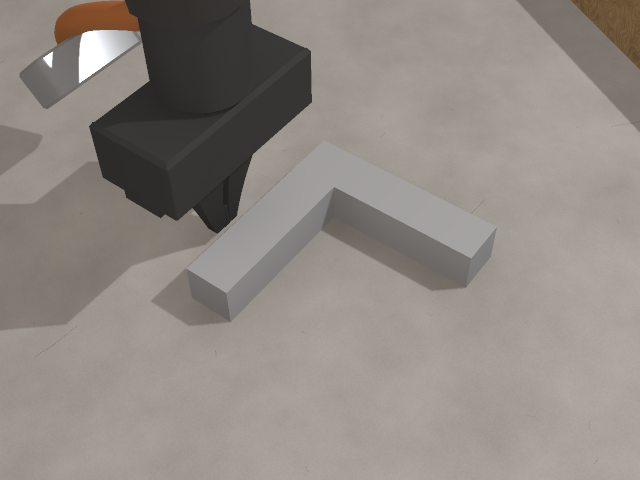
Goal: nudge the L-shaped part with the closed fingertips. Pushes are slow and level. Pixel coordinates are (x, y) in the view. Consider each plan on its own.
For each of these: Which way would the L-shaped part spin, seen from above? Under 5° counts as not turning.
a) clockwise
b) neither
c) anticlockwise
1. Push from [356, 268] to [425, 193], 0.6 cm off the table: c
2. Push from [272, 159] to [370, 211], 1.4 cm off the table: a
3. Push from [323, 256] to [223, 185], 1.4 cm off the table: a
